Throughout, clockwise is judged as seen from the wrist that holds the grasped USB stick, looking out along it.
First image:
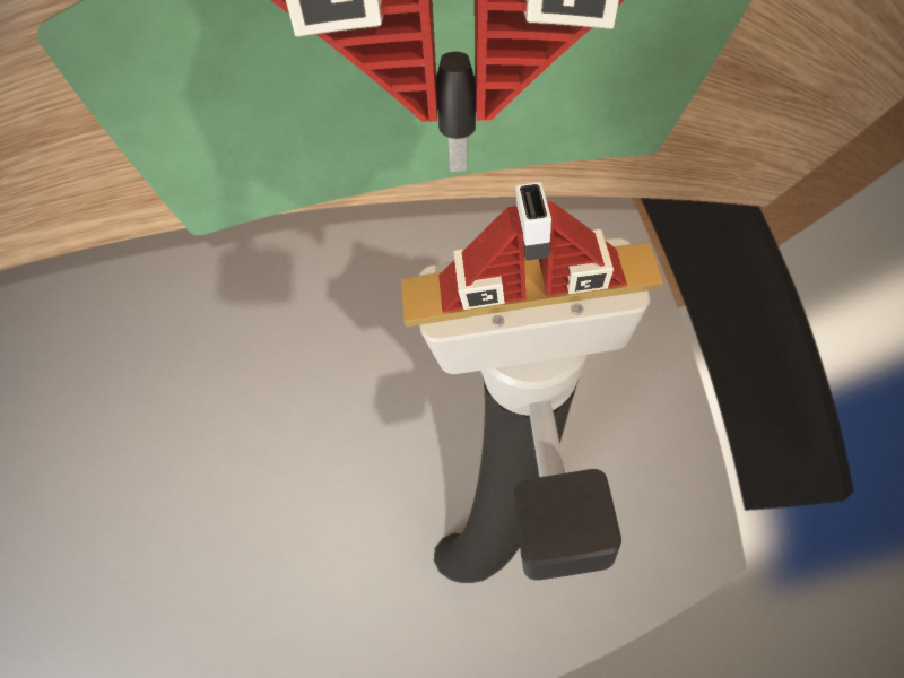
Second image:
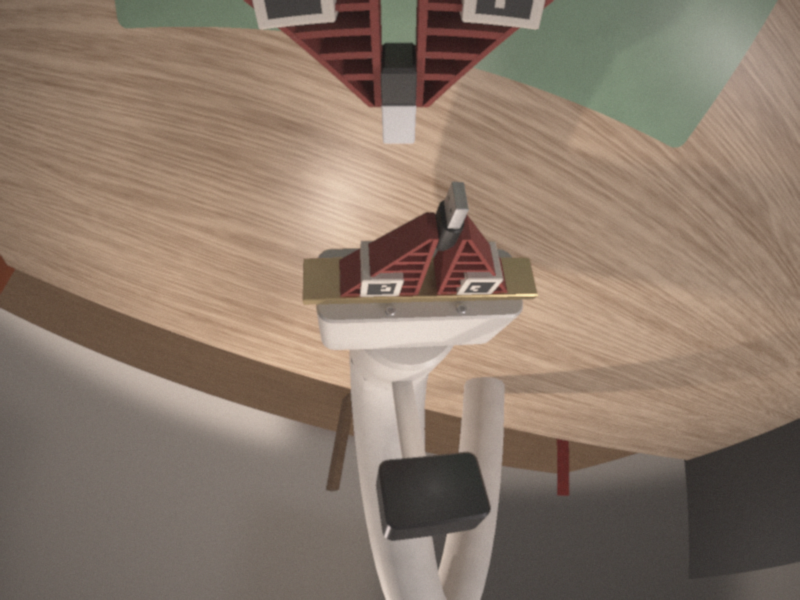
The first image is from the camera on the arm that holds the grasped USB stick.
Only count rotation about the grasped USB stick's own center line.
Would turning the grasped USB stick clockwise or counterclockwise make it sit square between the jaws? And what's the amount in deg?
Clockwise, 1.3°
